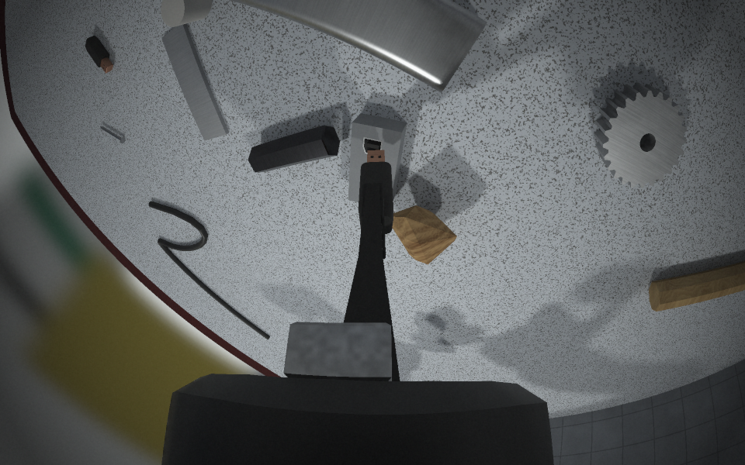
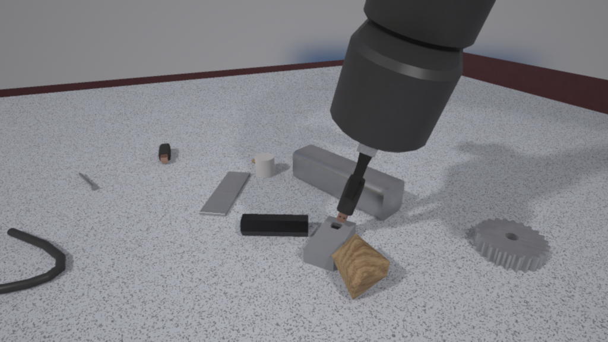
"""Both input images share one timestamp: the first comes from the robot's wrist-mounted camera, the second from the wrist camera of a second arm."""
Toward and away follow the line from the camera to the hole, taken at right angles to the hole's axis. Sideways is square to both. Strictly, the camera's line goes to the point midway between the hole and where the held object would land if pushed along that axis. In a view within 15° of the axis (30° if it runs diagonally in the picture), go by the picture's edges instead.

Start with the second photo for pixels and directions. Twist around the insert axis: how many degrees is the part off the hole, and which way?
7°, counterclockwise

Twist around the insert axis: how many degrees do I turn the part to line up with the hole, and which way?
7°, clockwise

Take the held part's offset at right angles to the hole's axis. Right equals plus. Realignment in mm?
-4.2 mm

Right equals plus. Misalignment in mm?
4.2 mm

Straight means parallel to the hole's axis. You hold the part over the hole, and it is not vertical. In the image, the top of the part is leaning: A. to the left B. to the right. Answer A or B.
B

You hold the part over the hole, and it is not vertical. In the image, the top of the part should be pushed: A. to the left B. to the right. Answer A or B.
A

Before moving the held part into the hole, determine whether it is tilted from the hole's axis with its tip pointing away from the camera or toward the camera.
Away

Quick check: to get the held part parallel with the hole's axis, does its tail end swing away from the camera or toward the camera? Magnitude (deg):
Away, 11°

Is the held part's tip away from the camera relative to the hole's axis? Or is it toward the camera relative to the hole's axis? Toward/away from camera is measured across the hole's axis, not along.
Toward

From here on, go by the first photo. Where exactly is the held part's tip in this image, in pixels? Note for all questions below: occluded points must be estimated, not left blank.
(376, 156)

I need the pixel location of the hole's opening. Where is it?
(372, 146)

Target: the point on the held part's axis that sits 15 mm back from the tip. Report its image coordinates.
(376, 175)

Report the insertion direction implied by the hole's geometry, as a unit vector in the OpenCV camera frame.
[0.28, -0.66, 0.69]

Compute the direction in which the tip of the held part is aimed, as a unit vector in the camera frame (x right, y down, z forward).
[0.01, -0.77, 0.63]

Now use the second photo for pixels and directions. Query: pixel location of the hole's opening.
(336, 225)

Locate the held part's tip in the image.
(341, 219)

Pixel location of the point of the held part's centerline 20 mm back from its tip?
(348, 202)

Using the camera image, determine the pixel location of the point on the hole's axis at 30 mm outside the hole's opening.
(337, 195)

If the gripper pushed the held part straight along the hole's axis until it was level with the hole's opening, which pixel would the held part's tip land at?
(341, 227)

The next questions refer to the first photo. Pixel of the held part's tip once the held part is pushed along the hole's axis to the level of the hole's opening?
(380, 148)

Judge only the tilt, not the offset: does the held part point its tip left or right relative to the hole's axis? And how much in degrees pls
Left, 17°

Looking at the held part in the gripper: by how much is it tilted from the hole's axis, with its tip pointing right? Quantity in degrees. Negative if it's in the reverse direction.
-17
